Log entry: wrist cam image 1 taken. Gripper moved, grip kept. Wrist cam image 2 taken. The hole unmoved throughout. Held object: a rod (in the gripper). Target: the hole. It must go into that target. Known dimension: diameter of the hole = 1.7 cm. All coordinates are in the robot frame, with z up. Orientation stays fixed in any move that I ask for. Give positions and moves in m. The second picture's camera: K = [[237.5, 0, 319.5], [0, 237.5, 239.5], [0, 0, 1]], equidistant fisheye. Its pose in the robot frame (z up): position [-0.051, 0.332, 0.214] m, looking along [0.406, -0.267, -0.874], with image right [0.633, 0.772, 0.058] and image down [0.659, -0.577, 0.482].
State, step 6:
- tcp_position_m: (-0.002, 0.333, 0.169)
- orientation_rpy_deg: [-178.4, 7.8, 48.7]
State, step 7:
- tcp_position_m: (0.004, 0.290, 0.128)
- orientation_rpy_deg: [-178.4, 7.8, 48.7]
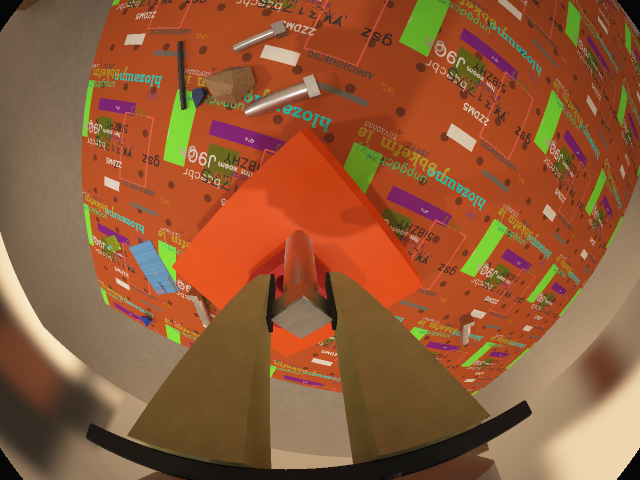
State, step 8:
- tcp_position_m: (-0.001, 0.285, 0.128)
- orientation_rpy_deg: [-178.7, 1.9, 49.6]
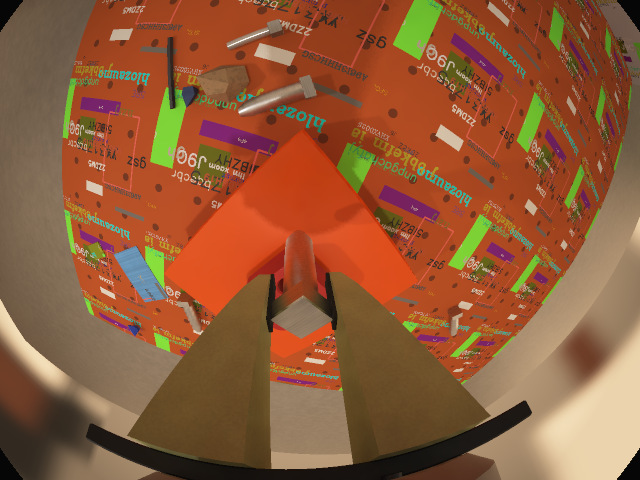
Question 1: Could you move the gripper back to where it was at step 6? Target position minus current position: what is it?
(-0.001, 0.048, 0.041)
